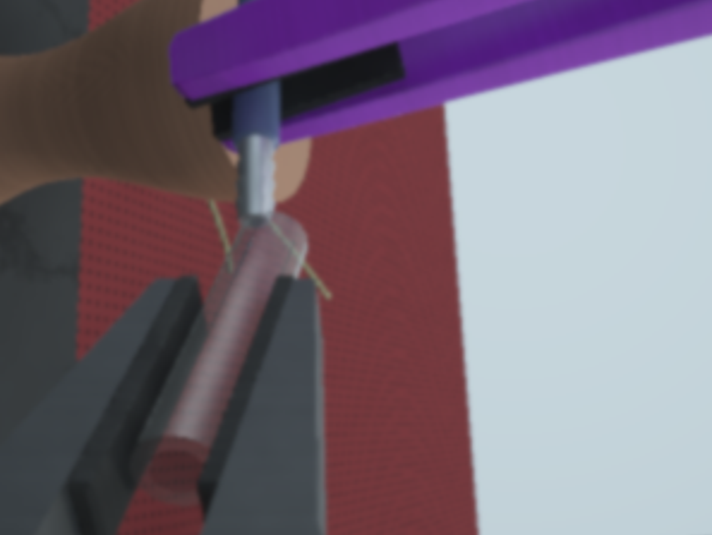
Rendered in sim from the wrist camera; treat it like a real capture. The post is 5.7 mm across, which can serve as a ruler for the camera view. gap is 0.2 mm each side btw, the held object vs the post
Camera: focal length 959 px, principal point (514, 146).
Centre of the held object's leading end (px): (273, 239)
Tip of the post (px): (254, 221)
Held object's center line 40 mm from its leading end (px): (190, 439)
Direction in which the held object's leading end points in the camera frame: [0.00, -0.45, 0.89]
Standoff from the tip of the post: 2 mm
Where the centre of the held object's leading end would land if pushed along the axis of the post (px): (273, 225)
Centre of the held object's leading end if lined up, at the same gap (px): (254, 235)

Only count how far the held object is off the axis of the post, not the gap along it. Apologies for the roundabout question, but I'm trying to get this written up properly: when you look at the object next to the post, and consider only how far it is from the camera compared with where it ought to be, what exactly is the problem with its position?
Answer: It's too far from the camera

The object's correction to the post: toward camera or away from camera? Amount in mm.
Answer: Toward camera, 1 mm.

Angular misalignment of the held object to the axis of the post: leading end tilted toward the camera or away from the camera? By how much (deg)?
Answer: Away, 27°

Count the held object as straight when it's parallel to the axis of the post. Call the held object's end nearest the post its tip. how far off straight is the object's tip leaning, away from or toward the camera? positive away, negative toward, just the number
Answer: +27°

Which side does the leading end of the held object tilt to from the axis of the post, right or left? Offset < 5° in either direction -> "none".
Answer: Right

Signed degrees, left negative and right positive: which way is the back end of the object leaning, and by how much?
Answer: -13°
